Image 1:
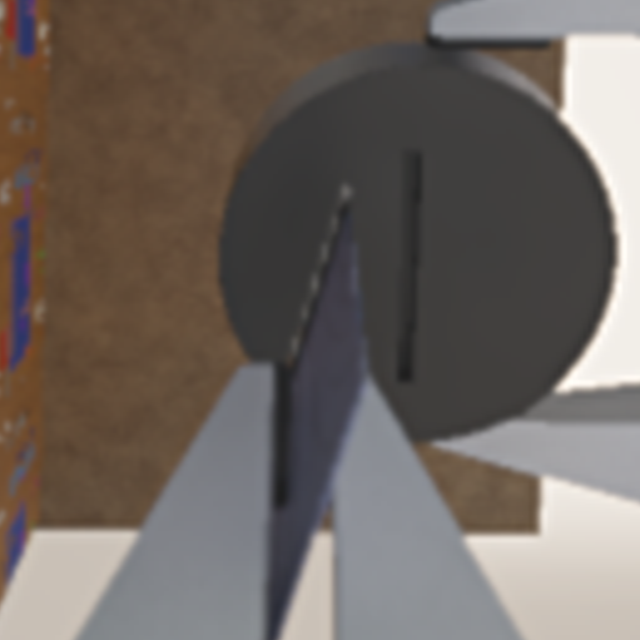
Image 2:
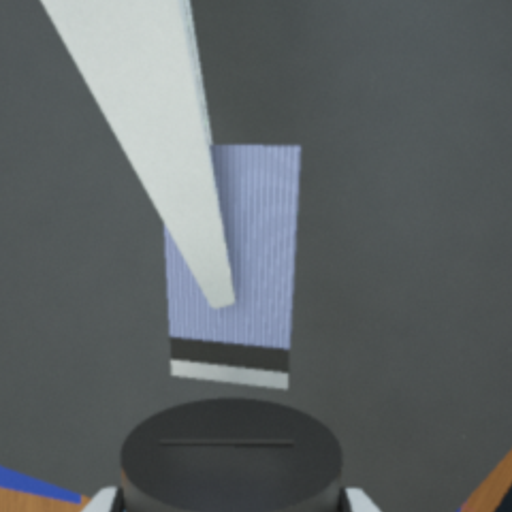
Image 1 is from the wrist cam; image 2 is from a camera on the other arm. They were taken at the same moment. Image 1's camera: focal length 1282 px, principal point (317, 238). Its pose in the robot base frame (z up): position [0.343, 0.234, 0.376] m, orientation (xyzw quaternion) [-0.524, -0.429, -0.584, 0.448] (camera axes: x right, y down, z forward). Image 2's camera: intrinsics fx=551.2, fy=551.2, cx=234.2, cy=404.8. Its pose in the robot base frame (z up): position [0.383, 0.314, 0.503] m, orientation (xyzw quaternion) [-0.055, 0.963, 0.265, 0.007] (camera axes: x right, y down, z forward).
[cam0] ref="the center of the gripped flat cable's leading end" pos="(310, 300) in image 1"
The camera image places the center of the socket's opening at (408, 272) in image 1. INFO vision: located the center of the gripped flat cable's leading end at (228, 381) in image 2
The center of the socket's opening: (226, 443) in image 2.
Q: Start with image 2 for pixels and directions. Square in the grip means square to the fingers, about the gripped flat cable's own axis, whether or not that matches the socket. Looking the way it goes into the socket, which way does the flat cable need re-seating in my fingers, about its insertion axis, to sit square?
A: Counterclockwise

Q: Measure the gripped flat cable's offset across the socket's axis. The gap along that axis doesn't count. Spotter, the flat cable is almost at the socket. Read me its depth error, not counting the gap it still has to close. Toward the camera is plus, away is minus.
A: -12.1 mm

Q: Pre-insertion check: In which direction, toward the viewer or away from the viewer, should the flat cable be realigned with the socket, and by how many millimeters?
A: Toward the viewer, 12.1 mm

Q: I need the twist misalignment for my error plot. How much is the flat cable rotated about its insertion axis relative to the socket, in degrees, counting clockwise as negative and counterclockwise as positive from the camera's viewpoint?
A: -16°
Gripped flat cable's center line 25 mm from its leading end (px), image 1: (310, 395)
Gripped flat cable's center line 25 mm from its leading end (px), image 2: (228, 277)
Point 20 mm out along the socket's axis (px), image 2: (226, 362)
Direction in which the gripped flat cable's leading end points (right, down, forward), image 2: [0.00, 0.89, 0.46]
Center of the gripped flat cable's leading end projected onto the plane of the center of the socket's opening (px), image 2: (228, 418)
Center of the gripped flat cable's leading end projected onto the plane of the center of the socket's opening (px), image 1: (309, 269)

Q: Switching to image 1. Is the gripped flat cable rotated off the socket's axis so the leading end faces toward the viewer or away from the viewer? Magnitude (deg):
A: 0 degrees
